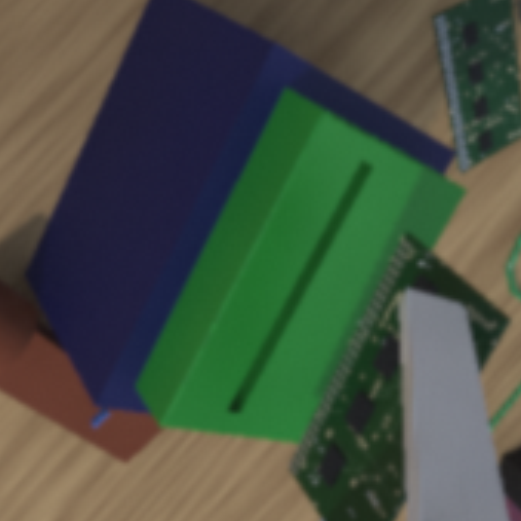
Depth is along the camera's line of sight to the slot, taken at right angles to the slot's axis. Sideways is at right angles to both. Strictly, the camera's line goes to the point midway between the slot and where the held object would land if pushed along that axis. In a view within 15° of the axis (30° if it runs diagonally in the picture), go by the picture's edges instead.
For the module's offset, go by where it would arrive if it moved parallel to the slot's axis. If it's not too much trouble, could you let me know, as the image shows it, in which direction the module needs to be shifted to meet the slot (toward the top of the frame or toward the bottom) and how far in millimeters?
Toward the top of the frame, 3 mm

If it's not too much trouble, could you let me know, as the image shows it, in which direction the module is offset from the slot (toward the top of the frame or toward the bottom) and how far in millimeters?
Toward the bottom of the frame, 3 mm

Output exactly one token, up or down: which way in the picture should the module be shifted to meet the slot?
up

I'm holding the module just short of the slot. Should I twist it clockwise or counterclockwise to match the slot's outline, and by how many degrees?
Clockwise, 7 degrees.

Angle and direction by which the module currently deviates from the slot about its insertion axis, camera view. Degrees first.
7° counterclockwise

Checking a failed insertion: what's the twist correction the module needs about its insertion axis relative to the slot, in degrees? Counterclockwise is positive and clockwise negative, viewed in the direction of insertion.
-7°

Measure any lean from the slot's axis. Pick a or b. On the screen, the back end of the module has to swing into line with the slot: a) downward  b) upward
b

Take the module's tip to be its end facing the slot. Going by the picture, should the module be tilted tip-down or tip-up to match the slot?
tip-down

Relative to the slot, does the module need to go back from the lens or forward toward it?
Forward toward the lens, 10 mm.

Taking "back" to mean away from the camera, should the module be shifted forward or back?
forward

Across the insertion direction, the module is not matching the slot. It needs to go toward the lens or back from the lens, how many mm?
Toward the lens, 10 mm.

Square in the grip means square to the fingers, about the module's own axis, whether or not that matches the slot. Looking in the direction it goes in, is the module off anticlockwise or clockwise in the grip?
clockwise

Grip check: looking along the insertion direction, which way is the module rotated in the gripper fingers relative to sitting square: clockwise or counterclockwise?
Clockwise
